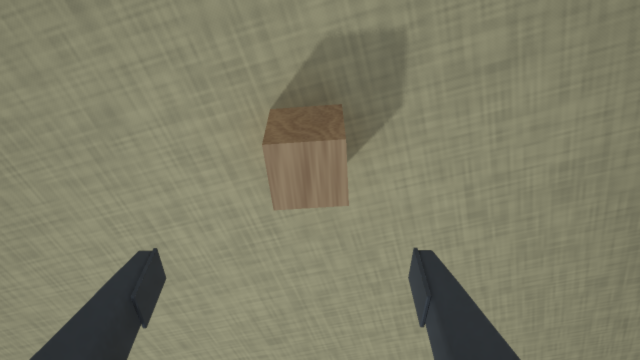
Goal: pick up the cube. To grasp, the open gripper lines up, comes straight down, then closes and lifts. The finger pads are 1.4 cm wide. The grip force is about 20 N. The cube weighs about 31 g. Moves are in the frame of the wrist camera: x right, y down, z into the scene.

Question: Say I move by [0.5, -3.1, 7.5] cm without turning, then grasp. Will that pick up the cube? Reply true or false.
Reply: true

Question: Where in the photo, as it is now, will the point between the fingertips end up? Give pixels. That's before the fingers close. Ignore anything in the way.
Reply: [308, 170]
